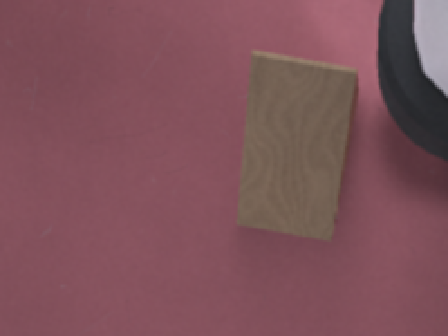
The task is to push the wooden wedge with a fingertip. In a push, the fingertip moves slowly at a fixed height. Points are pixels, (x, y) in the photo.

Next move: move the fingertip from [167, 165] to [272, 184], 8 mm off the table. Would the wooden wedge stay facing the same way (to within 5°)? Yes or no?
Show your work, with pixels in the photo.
In the photo, it goes mostly right.
The center of mass is at [300, 129].
The push's line passes below the center of mass.
Pushing right, below the center of mass, turns it counterclockwise.
Answer: No
